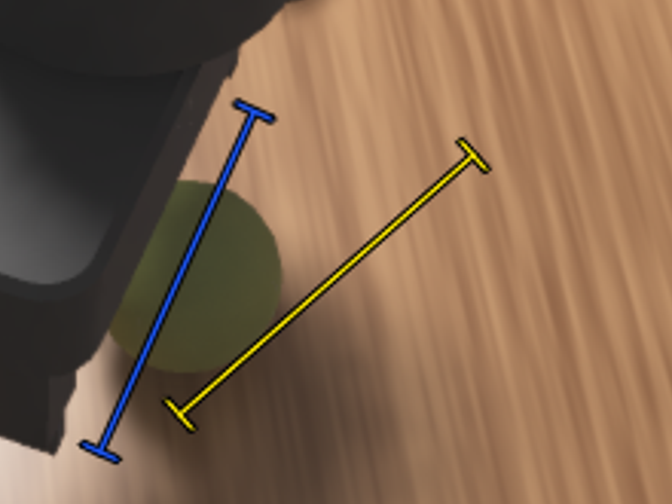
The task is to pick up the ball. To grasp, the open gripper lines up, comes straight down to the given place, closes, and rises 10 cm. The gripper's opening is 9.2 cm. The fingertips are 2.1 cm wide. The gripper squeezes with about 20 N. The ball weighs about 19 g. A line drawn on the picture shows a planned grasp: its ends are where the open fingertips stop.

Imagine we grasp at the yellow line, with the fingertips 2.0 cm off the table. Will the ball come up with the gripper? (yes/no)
no
